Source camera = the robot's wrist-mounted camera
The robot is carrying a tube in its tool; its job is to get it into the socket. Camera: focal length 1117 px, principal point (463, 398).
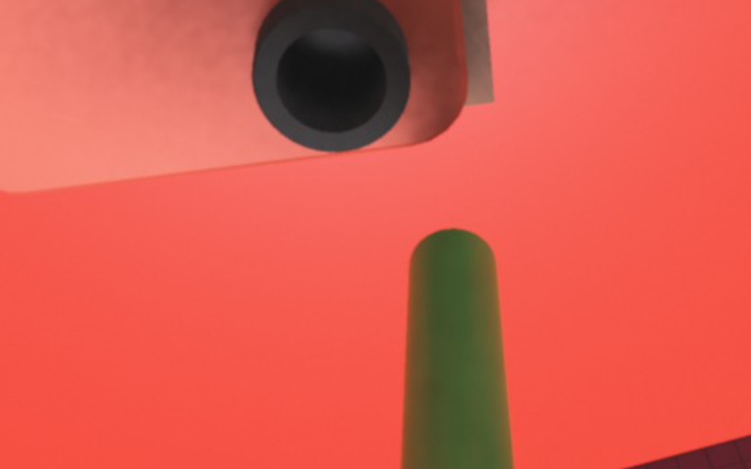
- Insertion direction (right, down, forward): [-0.08, -0.65, 0.75]
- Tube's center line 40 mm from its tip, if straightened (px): (475, 447)
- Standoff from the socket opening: 20.0 mm

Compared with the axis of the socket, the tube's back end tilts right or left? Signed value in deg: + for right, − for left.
-3

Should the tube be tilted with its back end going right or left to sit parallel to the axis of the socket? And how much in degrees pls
Right, 3°
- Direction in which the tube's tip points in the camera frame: [-0.02, -0.59, 0.81]

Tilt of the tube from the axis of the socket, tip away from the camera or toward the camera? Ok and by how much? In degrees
Away, 5°

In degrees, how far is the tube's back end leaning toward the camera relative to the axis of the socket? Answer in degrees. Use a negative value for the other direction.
+5
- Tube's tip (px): (452, 267)
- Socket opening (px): (331, 82)

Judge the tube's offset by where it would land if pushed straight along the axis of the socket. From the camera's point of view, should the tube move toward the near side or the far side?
Toward the near side.
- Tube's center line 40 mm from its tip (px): (456, 428)
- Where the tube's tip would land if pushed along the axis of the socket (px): (444, 199)
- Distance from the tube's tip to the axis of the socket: 27.2 mm
